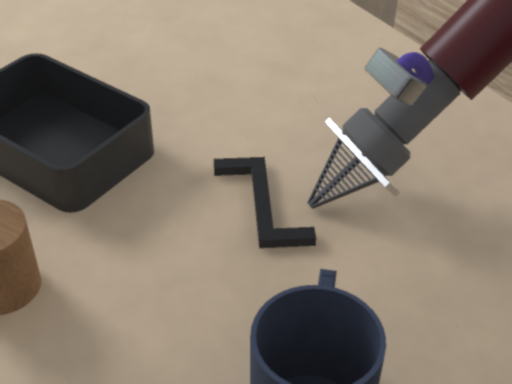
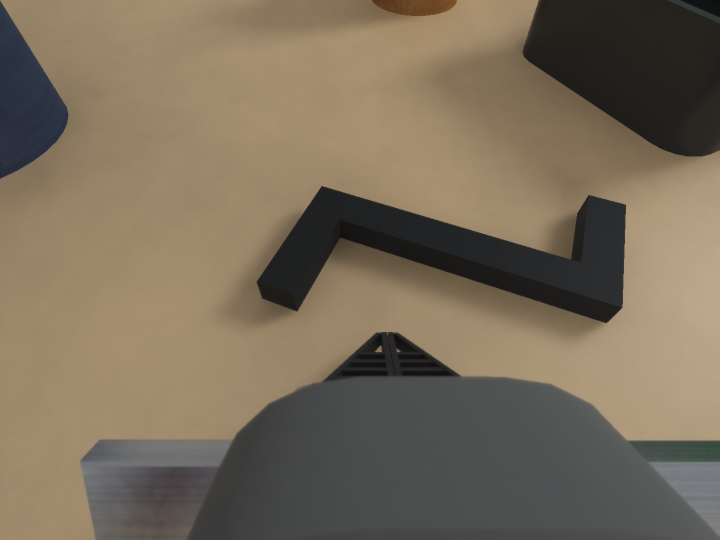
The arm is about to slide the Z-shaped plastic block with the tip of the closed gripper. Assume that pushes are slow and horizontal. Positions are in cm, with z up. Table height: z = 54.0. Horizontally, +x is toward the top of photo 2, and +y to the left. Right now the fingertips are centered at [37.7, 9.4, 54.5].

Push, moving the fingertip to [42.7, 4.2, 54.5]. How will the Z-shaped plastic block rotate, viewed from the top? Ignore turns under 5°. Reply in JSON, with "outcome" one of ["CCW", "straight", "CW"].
{"outcome": "CCW"}

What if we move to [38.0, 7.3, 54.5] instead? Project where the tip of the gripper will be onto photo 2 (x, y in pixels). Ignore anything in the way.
[449, 330]

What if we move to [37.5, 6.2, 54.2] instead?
[484, 348]

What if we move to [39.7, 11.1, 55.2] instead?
[334, 274]

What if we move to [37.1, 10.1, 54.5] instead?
[364, 354]
